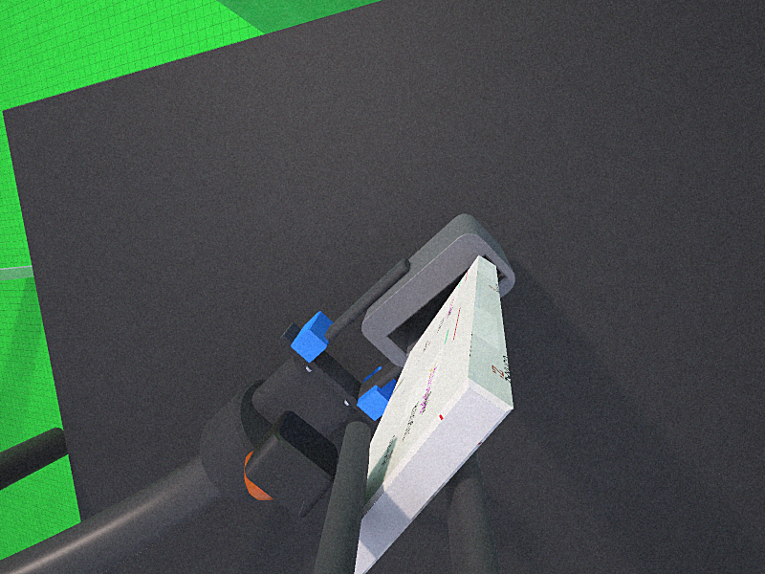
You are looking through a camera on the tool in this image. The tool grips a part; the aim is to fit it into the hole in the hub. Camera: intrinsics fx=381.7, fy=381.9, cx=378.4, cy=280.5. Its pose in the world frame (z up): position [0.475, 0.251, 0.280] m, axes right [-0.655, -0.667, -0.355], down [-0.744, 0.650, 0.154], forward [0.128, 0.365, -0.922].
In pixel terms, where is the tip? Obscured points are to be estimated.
(451, 310)
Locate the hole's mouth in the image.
(443, 309)
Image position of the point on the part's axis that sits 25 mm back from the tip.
(446, 327)
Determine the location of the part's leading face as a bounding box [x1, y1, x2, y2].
[413, 256, 493, 358]
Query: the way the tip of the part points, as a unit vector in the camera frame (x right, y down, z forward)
[0.26, -0.24, 0.93]
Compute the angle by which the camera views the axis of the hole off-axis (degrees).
25.4
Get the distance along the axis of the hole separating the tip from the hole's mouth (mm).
3.3
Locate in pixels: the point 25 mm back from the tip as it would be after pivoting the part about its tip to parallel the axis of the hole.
(452, 333)
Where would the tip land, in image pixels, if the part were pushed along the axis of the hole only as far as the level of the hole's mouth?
(451, 307)
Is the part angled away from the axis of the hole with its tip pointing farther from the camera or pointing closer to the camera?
Farther
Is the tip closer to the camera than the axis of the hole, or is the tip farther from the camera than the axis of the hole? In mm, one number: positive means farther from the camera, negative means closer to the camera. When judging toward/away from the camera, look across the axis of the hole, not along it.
-0.8
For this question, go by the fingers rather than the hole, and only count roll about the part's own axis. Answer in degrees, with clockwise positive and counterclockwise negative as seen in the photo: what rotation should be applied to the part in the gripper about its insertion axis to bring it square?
-26.8°
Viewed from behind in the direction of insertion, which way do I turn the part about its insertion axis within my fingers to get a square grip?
Anticlockwise
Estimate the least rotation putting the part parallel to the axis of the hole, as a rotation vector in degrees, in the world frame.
[-1, -9, 0]
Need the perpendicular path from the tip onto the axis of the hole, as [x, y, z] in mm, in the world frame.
[2.2, 3.6, 0.6]
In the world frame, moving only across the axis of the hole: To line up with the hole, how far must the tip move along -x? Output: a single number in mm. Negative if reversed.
-2.2
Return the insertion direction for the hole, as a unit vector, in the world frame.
[0.29, 0.00, -0.96]
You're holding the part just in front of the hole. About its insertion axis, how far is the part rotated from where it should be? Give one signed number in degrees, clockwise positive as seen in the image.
-15.1°
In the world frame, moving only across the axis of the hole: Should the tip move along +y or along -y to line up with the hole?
+y
